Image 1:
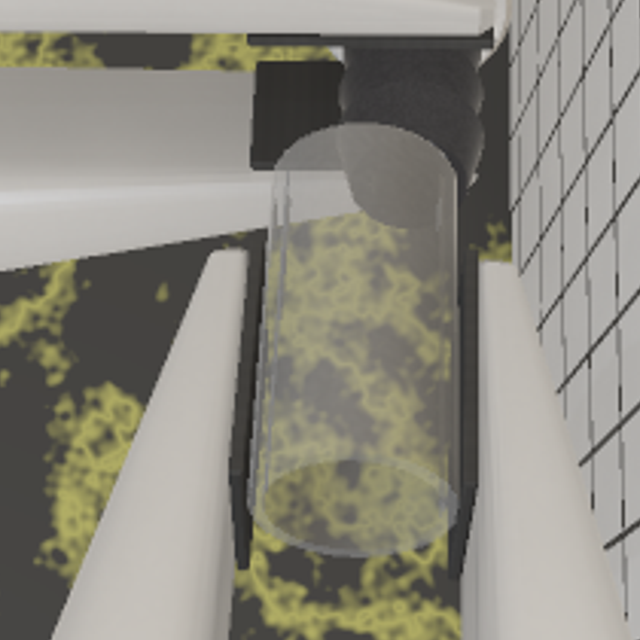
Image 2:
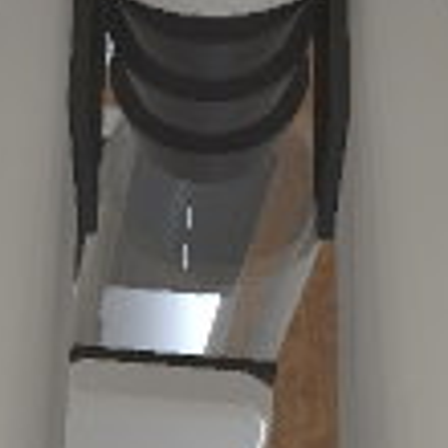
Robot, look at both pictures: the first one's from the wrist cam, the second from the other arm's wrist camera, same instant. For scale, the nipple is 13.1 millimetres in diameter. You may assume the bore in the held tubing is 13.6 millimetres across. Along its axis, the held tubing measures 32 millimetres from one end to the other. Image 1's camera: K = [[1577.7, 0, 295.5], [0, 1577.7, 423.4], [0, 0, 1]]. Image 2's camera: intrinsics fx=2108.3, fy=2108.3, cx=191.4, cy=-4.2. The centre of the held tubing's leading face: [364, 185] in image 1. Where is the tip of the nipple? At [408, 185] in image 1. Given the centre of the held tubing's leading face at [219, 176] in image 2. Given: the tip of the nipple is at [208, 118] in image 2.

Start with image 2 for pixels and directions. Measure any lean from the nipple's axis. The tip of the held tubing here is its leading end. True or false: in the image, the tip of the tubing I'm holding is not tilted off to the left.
True
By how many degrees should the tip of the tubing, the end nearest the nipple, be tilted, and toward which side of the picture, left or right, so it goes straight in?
7.5° to the left
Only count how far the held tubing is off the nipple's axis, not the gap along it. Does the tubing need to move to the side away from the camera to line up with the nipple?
Yes
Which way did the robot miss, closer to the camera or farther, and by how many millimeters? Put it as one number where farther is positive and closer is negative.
-3.8 mm
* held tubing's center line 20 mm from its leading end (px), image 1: [357, 377]
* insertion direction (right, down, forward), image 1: [0.06, -0.76, 0.64]
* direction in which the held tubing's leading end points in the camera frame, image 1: [0.05, -0.84, 0.54]
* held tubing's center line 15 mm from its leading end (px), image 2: [189, 278]
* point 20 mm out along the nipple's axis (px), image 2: [205, 260]
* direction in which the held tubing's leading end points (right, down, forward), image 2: [0.14, -0.57, -0.81]
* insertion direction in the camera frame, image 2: [0.01, -0.58, -0.81]
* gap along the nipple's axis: 1.2 mm
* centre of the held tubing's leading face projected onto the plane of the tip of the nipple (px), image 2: [219, 167]
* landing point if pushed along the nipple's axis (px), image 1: [364, 176]
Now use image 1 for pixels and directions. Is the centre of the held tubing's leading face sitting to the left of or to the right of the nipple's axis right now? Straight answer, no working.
left
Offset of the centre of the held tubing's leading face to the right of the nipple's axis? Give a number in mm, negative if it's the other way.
-3.8
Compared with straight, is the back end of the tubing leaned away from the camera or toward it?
Away from the camera
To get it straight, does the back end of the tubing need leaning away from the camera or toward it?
Toward the camera
